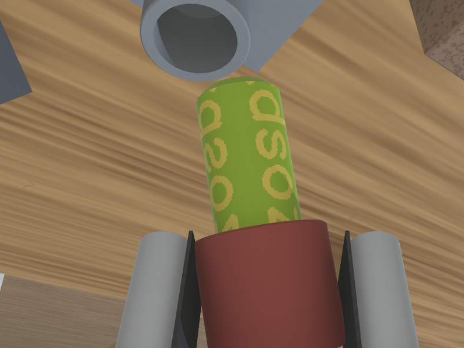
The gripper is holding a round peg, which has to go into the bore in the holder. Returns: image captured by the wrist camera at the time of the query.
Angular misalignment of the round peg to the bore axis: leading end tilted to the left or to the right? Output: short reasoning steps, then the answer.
Leading end at (236, 91)
50 mm back along its center line: (272, 309)
If it were straight, that would be at (235, 291)
The difference has a component of 46.2 px to the right
At about 5.05 px/mm, that's 46.2 / 5.05 = 9.1 mm
Its tail end leans asin(9.1 / 50) = 10° that way, so its leading end points to the left
Answer: left
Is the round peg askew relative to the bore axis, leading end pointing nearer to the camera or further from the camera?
nearer
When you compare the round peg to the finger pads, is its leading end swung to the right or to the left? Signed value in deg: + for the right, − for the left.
-10
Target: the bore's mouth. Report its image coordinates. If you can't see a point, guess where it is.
(195, 40)
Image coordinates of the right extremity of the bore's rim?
(237, 44)
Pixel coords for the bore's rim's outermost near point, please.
(195, 3)
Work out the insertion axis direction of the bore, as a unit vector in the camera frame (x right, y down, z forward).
[-0.04, -0.85, 0.52]
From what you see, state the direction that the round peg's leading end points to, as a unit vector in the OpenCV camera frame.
[-0.17, -0.98, 0.12]
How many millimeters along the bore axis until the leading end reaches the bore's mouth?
17.7 mm
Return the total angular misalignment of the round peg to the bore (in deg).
25 degrees
